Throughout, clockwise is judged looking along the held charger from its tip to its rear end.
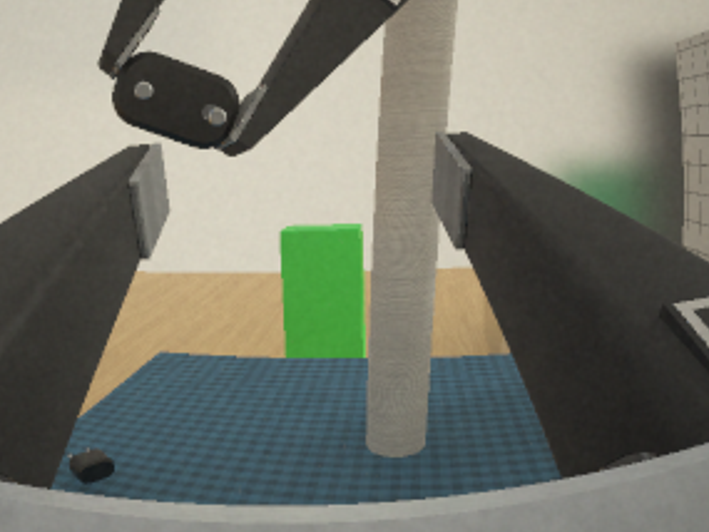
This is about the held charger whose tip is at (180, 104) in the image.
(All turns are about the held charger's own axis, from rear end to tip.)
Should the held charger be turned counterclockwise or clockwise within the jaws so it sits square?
Clockwise
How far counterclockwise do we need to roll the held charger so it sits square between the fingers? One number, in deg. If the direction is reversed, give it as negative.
-15
